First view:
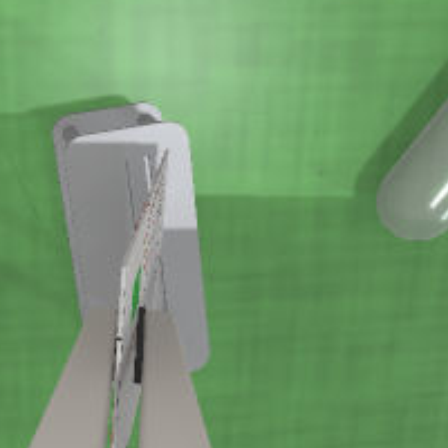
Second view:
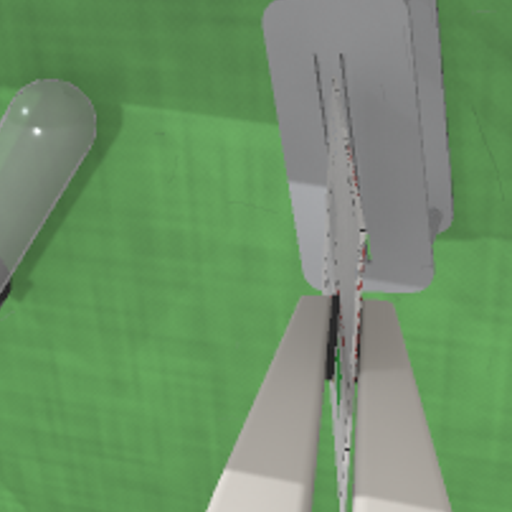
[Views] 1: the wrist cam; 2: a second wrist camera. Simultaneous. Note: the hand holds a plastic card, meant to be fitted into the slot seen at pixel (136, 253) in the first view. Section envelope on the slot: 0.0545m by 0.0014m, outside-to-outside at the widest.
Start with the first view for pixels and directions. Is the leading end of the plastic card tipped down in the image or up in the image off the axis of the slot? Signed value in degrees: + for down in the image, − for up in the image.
-2.2
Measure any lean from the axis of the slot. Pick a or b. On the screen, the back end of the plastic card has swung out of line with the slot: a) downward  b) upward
a
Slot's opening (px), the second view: (356, 163)
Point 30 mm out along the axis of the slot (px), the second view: (324, 216)
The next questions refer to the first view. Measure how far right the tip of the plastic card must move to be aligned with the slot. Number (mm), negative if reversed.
-5.7
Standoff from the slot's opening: 4.9 mm
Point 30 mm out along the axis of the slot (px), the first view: (158, 290)
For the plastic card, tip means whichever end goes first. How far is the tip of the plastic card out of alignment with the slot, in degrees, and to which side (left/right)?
17.4 degrees, right
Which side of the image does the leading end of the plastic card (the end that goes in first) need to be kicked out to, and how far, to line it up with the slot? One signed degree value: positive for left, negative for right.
17.4°
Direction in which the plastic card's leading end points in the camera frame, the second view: [-0.02, -0.45, 0.89]
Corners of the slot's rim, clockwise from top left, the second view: (340, 57), (345, 57), (371, 260), (366, 260)
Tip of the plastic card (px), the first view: (160, 243)
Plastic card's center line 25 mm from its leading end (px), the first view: (150, 277)
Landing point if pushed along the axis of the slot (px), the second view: (333, 177)
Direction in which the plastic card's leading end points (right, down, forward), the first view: [0.16, -0.38, 0.91]
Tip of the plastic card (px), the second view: (328, 185)
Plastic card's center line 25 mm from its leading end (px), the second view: (333, 227)
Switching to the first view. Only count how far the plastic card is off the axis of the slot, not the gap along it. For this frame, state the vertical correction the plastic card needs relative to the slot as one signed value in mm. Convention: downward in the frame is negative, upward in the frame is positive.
-4.1 mm
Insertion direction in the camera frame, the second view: [0.28, -0.47, 0.84]
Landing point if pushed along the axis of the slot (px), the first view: (156, 238)
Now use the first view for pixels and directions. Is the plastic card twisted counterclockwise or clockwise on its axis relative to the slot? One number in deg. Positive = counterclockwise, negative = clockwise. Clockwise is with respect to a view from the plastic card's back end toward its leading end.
-10.5
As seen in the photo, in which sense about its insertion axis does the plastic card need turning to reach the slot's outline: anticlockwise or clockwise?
anticlockwise
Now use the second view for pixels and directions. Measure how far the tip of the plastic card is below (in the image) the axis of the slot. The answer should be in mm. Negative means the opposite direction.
4.2
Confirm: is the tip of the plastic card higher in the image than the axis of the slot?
No
